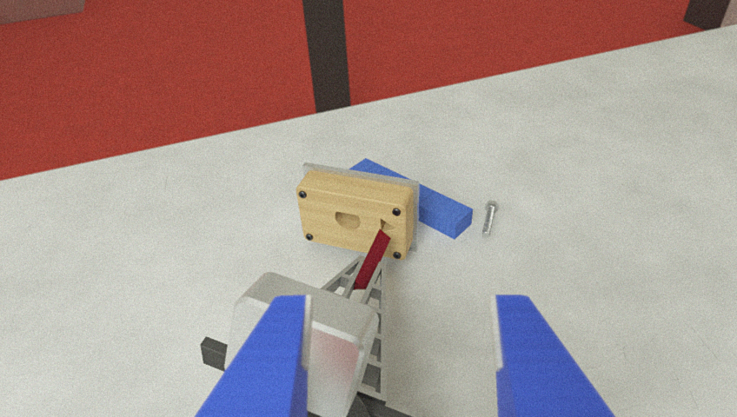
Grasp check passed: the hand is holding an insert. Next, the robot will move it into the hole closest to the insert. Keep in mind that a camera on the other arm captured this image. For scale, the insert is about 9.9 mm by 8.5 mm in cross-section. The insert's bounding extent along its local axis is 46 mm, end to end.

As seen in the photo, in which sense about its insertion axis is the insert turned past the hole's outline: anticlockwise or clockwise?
clockwise
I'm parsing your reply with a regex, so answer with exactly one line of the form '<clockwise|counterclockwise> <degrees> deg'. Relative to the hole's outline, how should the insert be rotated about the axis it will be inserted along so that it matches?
counterclockwise 10 deg
